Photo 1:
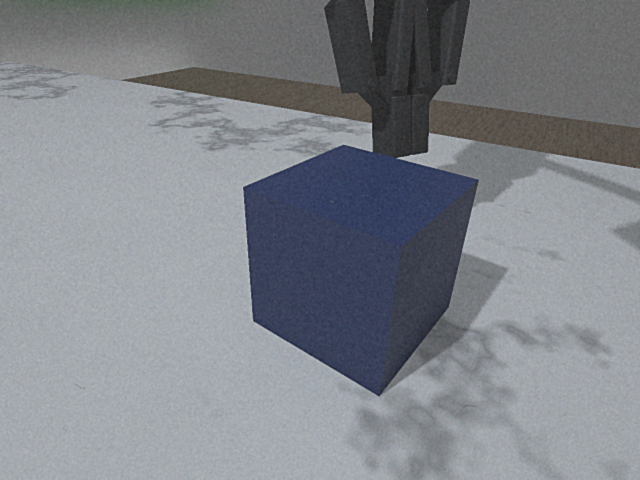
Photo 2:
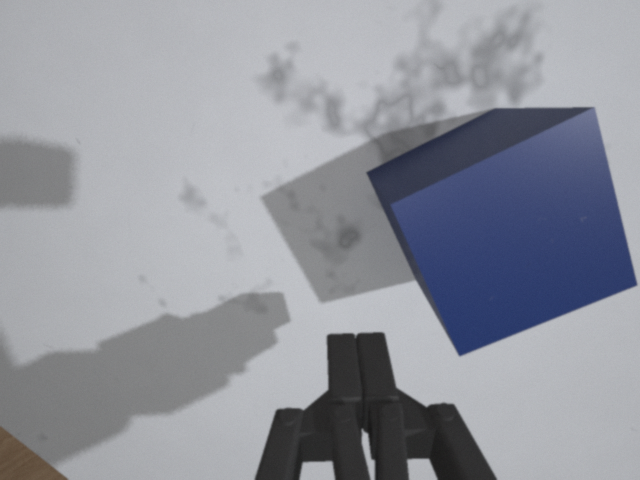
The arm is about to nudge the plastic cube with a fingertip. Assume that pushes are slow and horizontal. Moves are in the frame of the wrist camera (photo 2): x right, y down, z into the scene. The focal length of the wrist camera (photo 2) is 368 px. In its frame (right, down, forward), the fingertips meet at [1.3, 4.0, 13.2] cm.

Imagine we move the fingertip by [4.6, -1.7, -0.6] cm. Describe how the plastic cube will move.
It slides, and turns counterclockwise by about 30° (seen from above).
